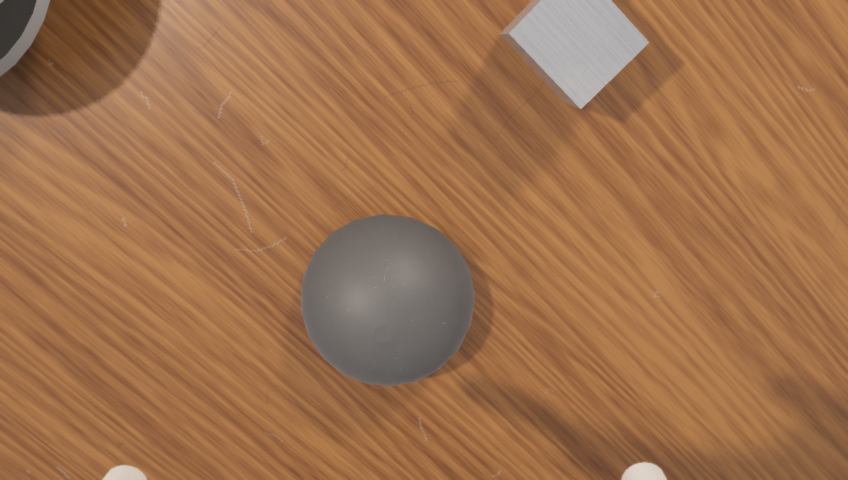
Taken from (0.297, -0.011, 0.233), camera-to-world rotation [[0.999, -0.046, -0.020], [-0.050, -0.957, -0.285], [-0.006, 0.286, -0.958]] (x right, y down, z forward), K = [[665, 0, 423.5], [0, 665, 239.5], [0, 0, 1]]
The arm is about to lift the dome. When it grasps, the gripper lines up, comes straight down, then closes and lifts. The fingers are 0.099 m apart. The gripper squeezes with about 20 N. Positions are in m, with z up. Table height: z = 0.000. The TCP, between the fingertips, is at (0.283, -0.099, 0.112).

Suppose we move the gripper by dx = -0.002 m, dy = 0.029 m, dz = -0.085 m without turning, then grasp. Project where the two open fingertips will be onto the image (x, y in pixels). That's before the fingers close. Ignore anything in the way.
(237, 236) and (544, 234)

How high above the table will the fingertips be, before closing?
0.027 m

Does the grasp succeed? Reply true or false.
false
